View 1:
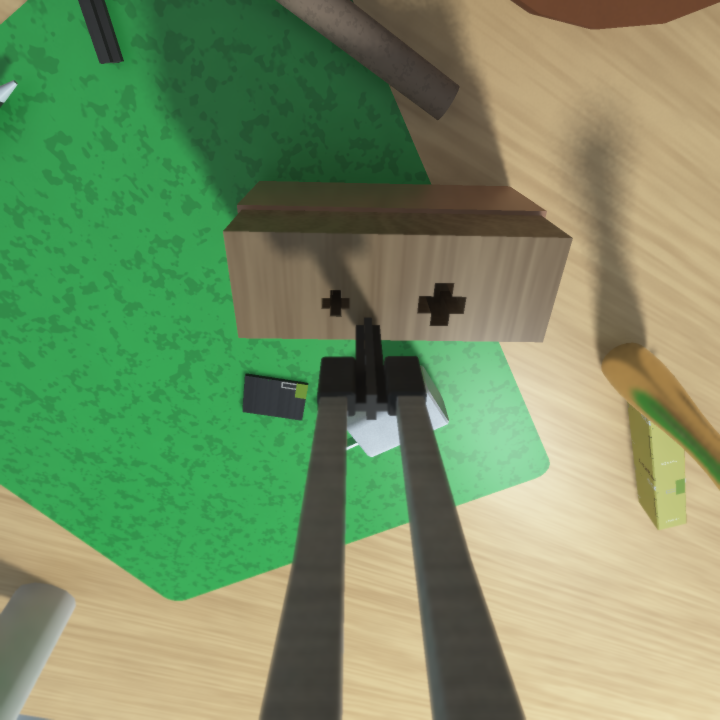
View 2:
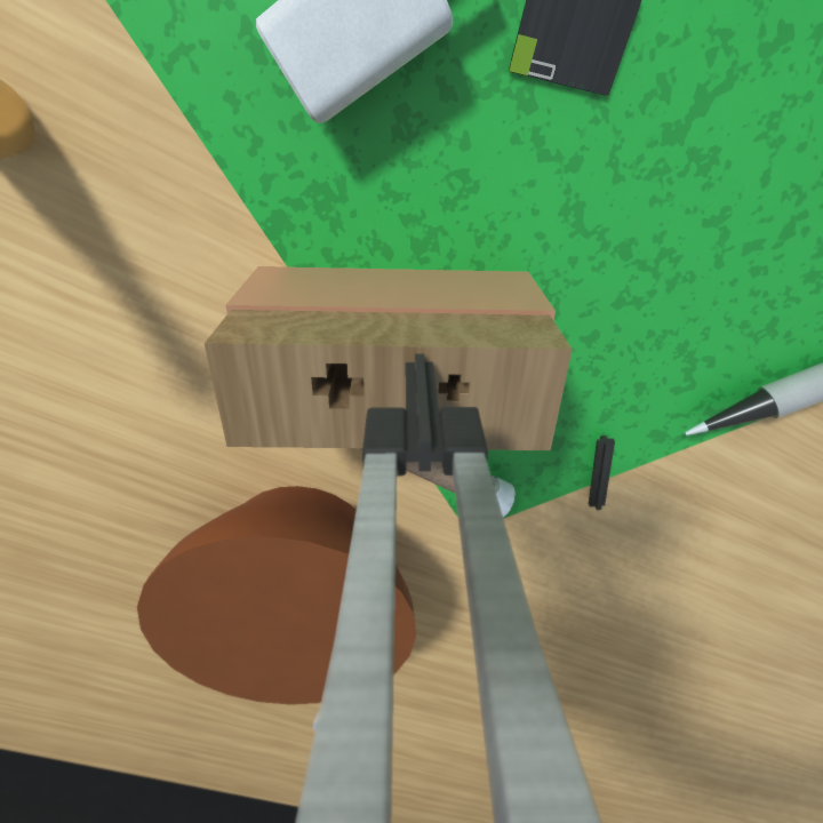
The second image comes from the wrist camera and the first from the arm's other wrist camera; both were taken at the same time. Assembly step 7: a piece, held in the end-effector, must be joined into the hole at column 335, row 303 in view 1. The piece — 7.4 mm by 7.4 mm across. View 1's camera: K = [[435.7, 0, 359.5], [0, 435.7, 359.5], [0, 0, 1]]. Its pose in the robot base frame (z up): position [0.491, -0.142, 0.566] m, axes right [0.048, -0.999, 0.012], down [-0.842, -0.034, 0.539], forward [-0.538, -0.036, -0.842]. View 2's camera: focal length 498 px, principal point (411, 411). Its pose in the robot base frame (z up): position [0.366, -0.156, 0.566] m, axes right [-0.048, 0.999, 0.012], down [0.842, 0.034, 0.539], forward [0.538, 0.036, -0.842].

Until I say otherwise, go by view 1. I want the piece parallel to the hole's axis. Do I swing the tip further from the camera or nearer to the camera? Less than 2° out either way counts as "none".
none
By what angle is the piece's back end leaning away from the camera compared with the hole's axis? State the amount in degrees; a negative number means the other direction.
0
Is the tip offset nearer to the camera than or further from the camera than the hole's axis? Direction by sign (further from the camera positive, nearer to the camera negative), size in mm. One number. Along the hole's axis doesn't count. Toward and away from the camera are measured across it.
7.6
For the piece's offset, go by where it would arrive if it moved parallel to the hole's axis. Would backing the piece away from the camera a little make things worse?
Yes
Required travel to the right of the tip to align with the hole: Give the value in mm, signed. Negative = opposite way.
-9.8
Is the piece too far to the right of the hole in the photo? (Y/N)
Y
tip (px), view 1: (367, 328)
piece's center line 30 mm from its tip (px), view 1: (370, 385)
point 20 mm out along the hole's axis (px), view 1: (332, 336)
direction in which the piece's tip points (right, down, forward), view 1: [-0.01, -0.53, 0.85]
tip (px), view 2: (419, 366)
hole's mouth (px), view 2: (453, 388)
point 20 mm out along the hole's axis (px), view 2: (460, 429)
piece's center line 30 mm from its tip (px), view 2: (423, 431)
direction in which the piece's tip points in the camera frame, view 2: [-0.02, -0.55, 0.84]
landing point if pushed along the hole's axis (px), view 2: (419, 363)
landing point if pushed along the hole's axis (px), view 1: (367, 326)
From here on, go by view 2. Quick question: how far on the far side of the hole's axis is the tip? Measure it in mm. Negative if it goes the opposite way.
-8.9
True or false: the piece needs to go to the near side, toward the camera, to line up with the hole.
False
